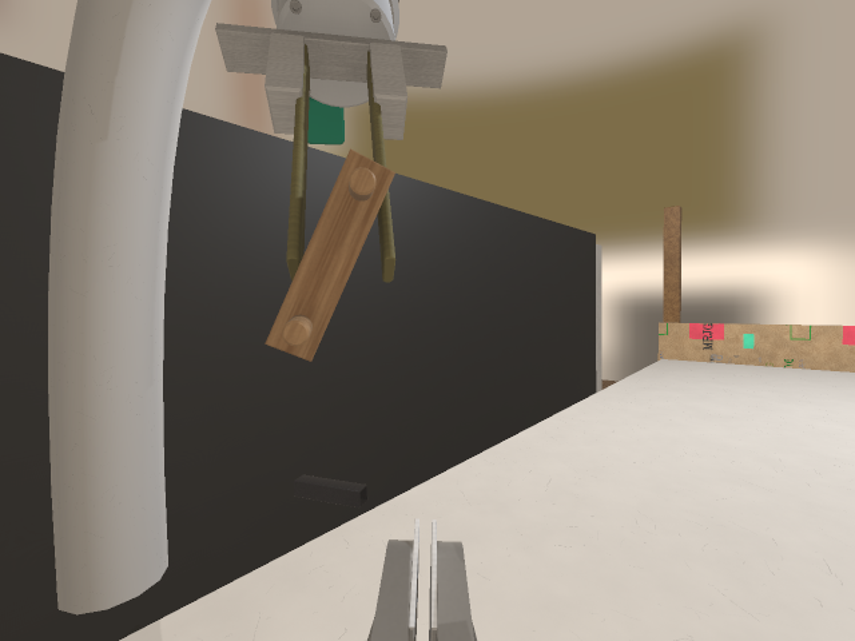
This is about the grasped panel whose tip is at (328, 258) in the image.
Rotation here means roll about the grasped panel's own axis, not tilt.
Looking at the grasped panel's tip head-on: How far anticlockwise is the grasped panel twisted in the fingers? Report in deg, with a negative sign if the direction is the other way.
-25
